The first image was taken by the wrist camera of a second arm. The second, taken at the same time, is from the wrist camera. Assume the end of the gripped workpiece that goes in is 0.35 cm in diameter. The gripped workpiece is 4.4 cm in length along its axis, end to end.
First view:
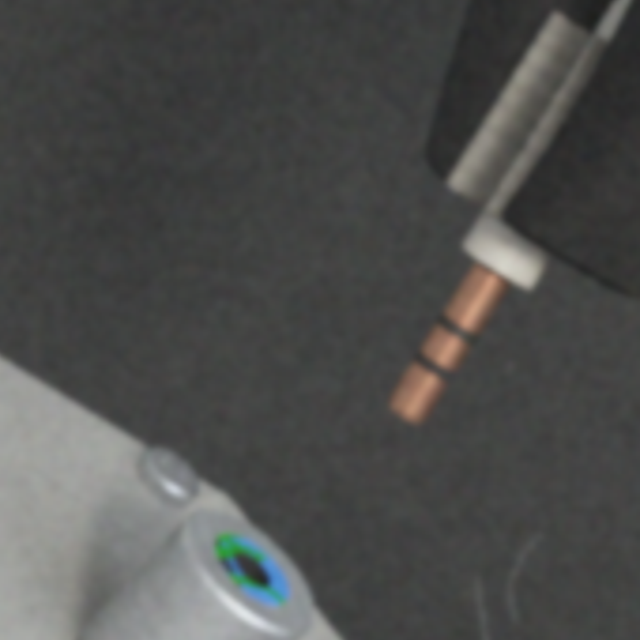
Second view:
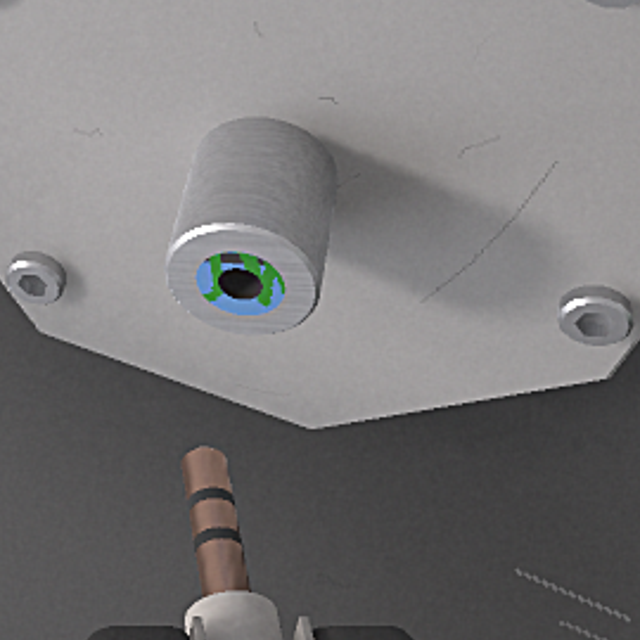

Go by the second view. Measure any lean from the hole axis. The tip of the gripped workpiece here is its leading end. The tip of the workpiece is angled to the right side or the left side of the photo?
It is angled to the left side.
